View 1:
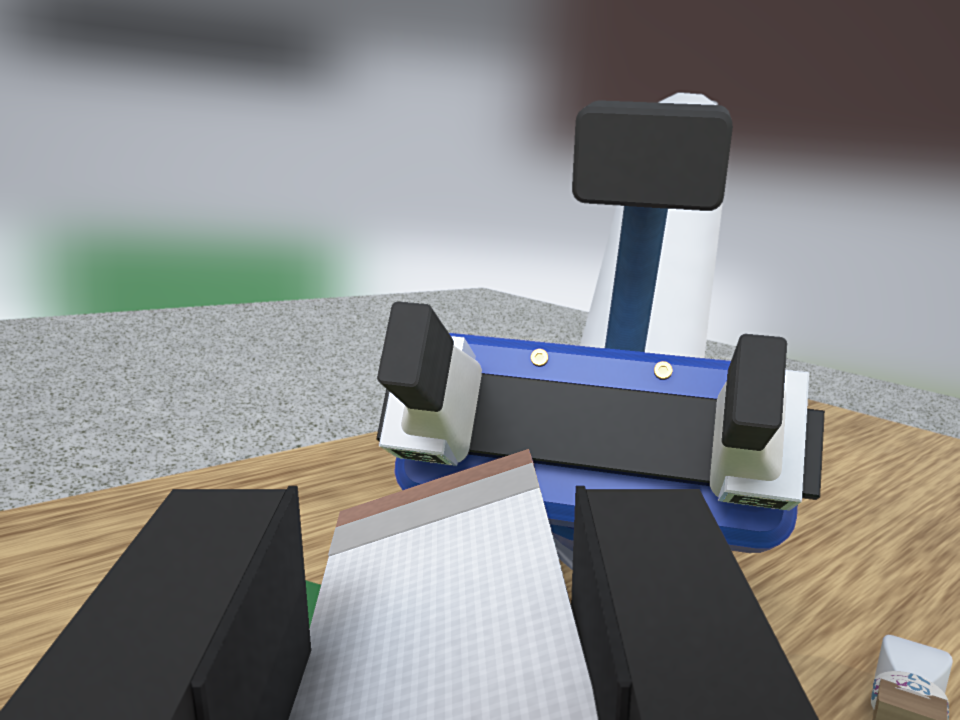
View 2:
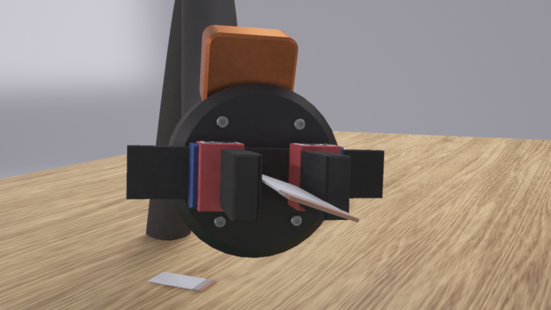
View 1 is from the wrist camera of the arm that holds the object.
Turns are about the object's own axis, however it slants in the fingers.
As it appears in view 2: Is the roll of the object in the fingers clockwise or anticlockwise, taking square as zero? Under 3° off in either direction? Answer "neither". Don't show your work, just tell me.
clockwise

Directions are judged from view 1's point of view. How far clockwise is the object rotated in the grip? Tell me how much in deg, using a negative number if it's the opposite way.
-18

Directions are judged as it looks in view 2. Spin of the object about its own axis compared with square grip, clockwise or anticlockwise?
clockwise
